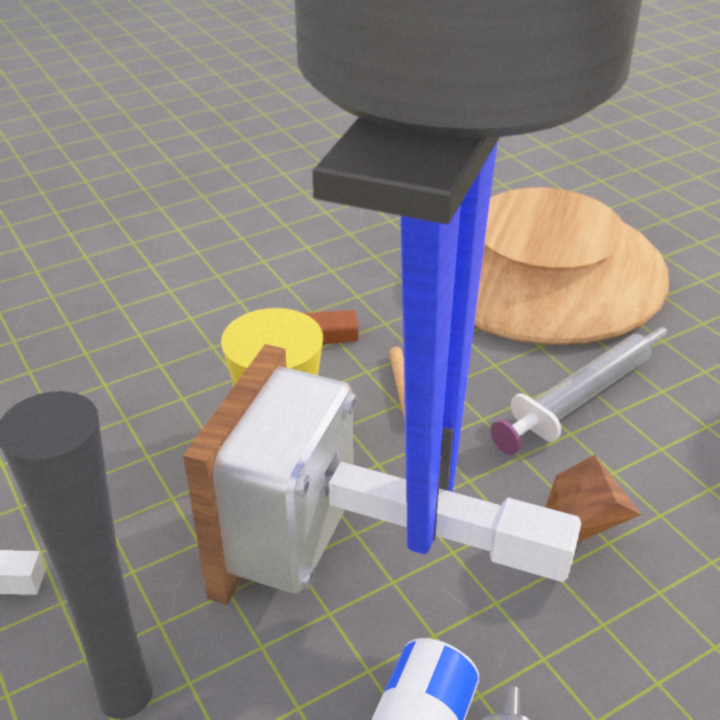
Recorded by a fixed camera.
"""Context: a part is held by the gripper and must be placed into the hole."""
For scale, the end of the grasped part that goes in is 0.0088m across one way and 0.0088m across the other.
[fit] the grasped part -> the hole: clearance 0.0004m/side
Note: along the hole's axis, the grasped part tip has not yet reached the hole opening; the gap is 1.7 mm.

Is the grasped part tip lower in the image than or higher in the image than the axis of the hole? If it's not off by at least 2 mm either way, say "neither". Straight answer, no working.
Lower

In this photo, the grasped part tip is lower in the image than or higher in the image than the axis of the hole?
Lower
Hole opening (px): (332, 473)
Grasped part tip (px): (335, 483)
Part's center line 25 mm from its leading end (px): (420, 507)
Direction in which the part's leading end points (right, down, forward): [-0.93, -0.22, 0.28]
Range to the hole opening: 27.3 cm
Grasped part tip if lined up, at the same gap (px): (338, 474)
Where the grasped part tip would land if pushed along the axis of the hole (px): (329, 481)
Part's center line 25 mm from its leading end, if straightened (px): (420, 507)
